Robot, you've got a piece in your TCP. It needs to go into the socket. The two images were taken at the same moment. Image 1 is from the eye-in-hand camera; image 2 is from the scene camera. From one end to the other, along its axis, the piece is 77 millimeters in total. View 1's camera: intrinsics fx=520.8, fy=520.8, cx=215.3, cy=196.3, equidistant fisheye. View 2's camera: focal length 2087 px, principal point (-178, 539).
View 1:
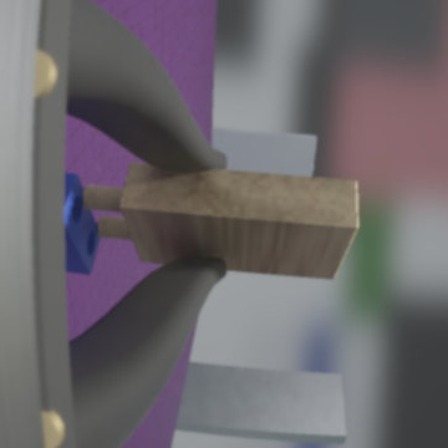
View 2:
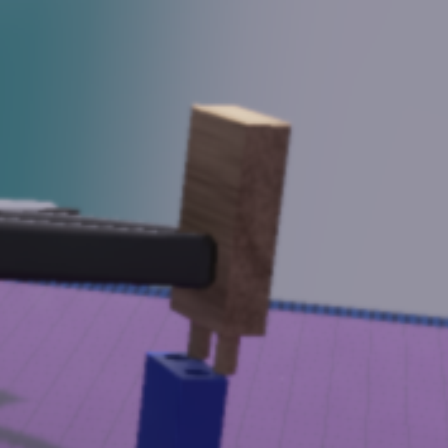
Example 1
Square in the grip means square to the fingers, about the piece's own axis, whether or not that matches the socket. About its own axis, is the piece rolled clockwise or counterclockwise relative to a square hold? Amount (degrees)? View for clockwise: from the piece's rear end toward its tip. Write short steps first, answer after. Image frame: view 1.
Across its tip, its midline runs from (90, 222) to (95, 202)
Square in the fingers, that would run from (92, 223) to (93, 201)
So it's rolled about 30° clockwise
So: Clockwise, 30 degrees

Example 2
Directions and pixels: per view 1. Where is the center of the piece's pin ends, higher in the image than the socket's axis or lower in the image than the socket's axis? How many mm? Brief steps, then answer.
Tip at (92, 212), socket at (84, 227)
Gap along the axis ≈ 0.4 mm
Pushed straight in, it lands at (91, 212)
Its miss has a component of 16.2 px toward the top of the picture
Scale that way ≈ 3.3 px/mm
Offset = 16.2 / 3.3 = 4.9 mm
So: Higher, 4.9 mm

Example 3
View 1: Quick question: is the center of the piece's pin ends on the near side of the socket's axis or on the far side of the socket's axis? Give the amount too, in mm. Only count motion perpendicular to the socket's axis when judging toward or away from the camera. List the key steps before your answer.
View 1: tip at (92, 212), socket at (84, 227)
View 2: tip at (210, 365), socket at (186, 364)
Let g be the gap along the axis, d the offset away from view 1's camera, and s the offset downward in view 1
s ≈ -4.9 mm
In view 1 it looks 2.1 mm out along the axis: 0.95 g + 0.32 d + 0.01 s = 2.1
In view 2 it looks 7.4 mm across the axis (right is positive): 0.79 d - 0.61 s = 7.4
Solving: g = 0.4 mm, d = 5.6 mm
So: Far side, 5.6 mm

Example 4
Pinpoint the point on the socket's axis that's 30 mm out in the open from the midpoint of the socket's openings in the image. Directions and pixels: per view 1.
(183, 237)

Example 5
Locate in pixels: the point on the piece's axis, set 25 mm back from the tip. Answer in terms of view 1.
(172, 219)

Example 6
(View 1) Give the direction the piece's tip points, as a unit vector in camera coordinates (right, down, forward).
[-0.99, -0.08, 0.08]

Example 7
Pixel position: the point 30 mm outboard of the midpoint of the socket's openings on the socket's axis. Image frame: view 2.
(197, 269)

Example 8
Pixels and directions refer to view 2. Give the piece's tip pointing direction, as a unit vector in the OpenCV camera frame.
[-0.05, 0.95, 0.32]

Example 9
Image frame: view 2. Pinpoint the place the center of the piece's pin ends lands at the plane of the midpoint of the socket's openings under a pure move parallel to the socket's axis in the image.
(210, 366)
